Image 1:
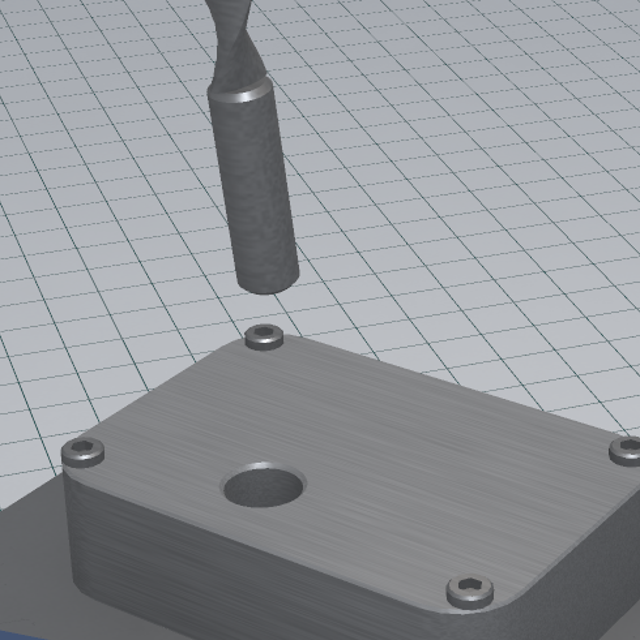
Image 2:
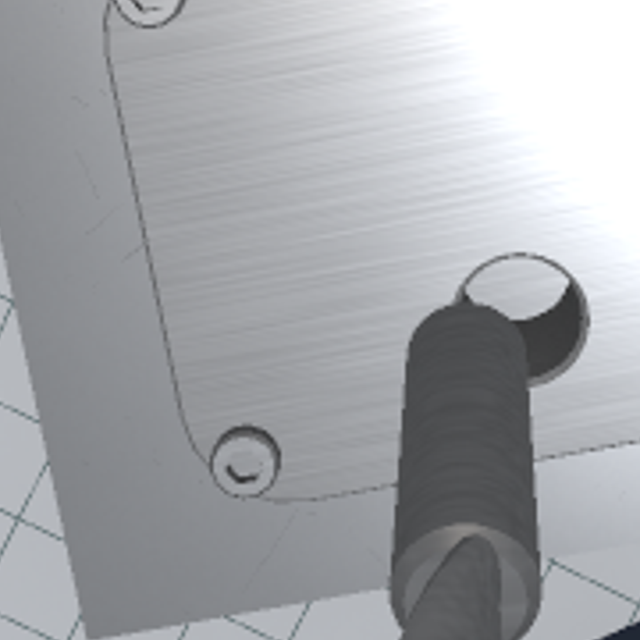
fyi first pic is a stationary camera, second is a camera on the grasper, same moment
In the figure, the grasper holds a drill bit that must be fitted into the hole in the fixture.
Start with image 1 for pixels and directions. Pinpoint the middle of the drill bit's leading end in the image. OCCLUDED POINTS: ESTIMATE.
[269, 281]
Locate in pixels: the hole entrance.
[263, 484]
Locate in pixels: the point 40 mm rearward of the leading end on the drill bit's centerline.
[231, 33]
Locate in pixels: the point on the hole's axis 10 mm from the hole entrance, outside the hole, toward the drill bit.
[260, 426]
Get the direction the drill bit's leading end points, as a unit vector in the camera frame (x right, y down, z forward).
[0.08, 0.83, 0.54]
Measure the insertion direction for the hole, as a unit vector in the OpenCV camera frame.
[0.00, 0.88, 0.47]
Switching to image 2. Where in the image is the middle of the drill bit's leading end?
[466, 352]
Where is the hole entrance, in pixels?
[519, 320]
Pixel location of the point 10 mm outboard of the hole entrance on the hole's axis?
[522, 357]
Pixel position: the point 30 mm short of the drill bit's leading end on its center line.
[465, 576]
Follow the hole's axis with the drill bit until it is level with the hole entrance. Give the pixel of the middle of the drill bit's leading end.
[467, 245]
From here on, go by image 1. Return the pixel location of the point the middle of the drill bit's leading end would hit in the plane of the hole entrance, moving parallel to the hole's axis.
[276, 455]
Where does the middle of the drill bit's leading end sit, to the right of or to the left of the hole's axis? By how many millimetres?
Right, 2 mm
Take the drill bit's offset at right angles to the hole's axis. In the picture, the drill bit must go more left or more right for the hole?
More left
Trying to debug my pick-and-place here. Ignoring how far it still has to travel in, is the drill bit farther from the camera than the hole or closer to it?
Farther
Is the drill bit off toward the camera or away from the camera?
away from the camera
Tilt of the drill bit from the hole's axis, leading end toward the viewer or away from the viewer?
Away
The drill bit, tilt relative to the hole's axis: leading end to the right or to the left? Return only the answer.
Right
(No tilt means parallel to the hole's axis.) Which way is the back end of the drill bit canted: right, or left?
It's canted left.
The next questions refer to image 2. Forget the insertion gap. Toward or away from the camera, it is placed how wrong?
Too much toward the camera
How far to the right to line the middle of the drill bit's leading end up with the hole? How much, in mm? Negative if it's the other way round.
5
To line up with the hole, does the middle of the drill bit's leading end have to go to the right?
Yes
